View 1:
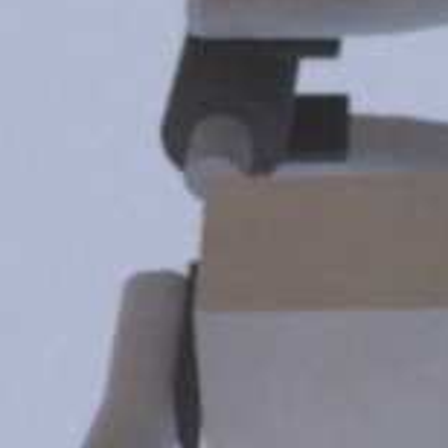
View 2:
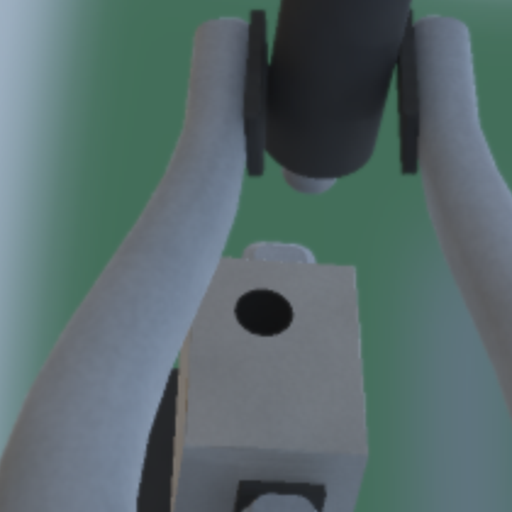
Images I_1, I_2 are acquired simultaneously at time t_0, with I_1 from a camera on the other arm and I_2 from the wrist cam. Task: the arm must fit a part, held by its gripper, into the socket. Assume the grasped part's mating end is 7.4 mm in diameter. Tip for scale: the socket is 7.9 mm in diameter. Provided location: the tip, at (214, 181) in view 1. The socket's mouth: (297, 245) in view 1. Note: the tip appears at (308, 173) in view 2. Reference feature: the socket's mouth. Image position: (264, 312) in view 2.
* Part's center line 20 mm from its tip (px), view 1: (235, 81)
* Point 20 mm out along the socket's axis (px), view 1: (298, 132)
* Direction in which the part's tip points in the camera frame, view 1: [-0.06, 0.58, -0.81]
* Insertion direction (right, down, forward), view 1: [0.02, 0.57, -0.82]
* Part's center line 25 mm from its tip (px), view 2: (337, 39)
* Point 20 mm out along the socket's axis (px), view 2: (283, 205)
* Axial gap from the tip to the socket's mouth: 16 mm
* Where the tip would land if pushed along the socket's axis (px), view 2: (292, 257)
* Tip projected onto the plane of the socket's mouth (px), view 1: (206, 274)

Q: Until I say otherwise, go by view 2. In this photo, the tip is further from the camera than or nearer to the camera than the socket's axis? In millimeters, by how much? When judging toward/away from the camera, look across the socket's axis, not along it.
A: Further, 10 mm

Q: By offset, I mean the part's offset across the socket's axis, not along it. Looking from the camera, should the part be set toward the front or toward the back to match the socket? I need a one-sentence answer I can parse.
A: It should be set toward the front.

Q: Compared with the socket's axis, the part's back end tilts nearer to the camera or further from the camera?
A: Nearer
